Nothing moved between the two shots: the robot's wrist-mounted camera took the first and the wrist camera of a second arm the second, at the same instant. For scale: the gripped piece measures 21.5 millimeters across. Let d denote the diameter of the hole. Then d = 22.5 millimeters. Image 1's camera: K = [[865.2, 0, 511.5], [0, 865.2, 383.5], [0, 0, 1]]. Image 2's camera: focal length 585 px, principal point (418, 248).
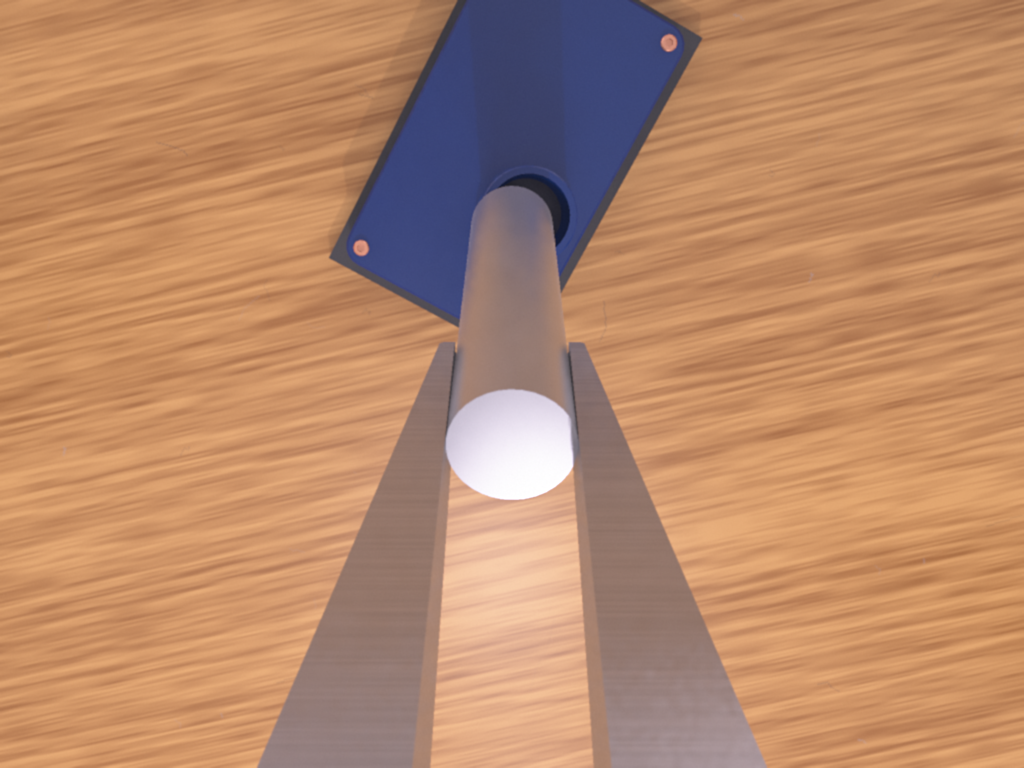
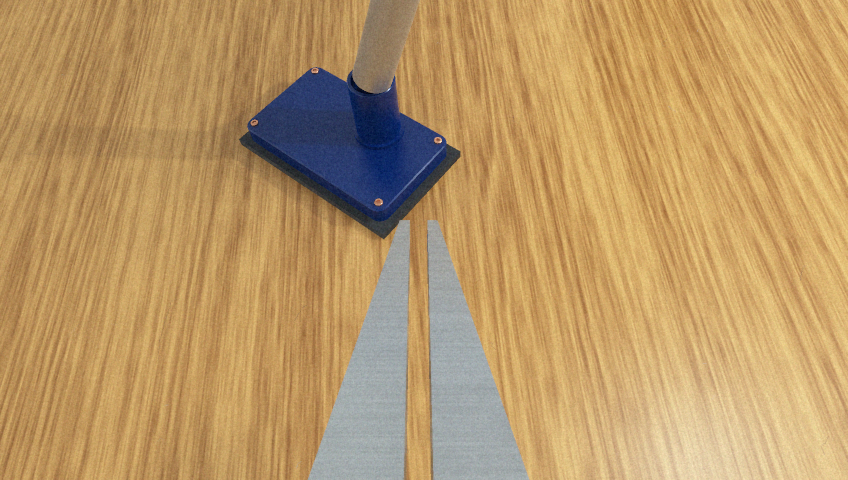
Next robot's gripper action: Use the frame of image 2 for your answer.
Swing the gripped piece's rear end 17.7 degrees left and 6.7 degrees away from the camera, pivoting on its tip. Move the gripped piece 0.9 mm left and 5.2 mm away from the camera. Then slide it straight in.
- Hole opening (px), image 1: (528, 215)
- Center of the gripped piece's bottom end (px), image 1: (512, 225)
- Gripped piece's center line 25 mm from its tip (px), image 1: (512, 261)
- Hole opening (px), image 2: (370, 78)
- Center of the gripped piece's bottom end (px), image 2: (372, 77)
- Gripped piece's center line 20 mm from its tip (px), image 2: (380, 50)
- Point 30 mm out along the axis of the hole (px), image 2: (363, 33)
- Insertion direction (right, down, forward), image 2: [0.05, 0.50, 0.86]
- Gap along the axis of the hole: 5.8 mm
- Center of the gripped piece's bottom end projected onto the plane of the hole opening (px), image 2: (373, 85)
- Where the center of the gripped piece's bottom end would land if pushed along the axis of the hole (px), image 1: (511, 225)
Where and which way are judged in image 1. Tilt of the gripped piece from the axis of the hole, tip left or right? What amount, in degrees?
0.5 degrees right
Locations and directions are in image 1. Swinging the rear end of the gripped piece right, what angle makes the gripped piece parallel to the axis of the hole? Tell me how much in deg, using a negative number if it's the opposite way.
0.5
